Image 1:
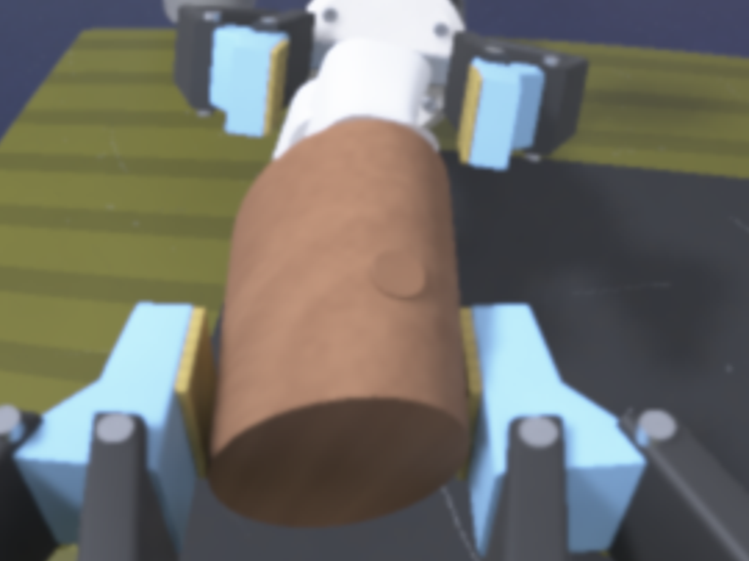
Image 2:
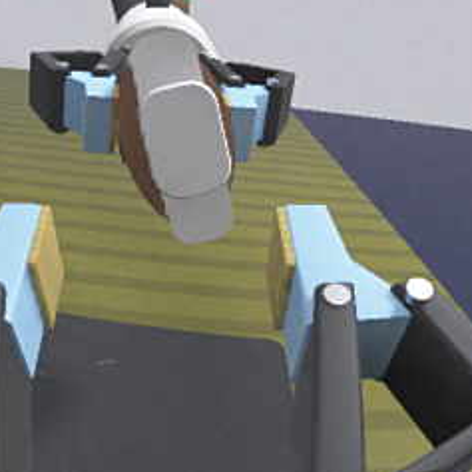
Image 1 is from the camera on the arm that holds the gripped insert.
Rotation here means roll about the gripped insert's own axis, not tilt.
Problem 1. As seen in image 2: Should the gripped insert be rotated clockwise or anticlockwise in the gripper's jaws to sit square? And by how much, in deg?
18° clockwise

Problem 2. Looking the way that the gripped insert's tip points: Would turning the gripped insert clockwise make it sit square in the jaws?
No
